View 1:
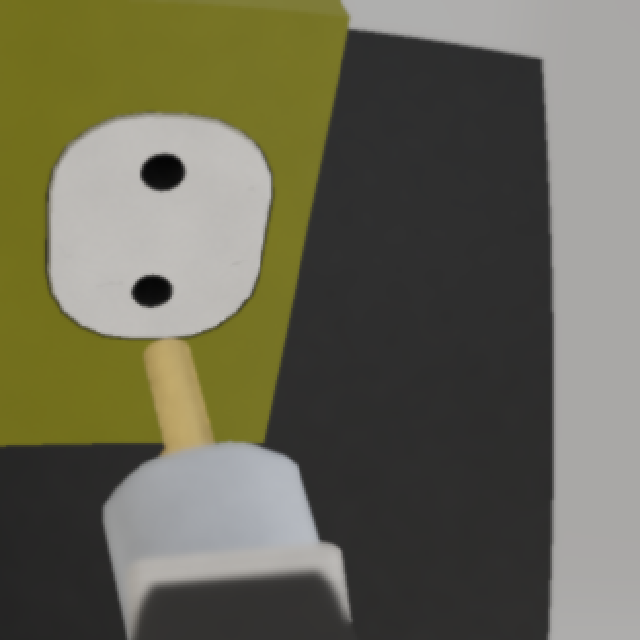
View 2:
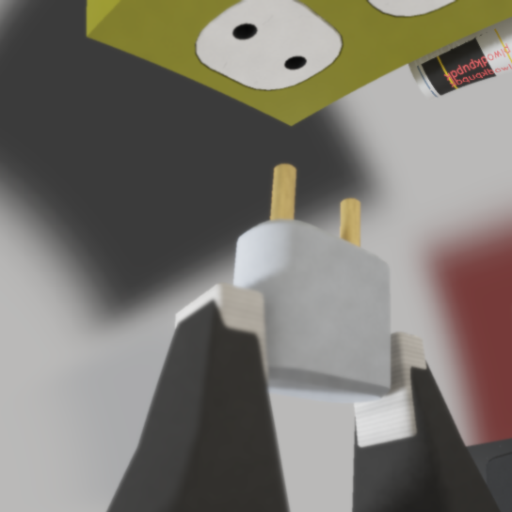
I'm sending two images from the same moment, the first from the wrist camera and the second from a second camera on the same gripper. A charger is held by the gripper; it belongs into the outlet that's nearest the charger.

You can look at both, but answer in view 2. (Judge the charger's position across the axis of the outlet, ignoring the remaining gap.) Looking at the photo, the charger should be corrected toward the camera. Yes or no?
Yes

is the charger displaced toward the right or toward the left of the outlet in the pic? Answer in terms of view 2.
toward the right

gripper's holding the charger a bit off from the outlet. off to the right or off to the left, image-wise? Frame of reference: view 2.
to the right

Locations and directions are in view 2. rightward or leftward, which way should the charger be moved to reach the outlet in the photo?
leftward

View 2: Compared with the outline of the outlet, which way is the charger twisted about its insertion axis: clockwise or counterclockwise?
It's twisted counterclockwise.

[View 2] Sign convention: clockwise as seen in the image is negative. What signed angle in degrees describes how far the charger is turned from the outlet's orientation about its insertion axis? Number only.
11

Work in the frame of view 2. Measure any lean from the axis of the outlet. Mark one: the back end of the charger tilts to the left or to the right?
left

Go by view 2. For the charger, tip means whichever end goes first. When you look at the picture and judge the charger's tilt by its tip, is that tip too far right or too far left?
The tip is too far right.

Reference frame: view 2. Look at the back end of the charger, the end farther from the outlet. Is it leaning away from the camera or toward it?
Toward it
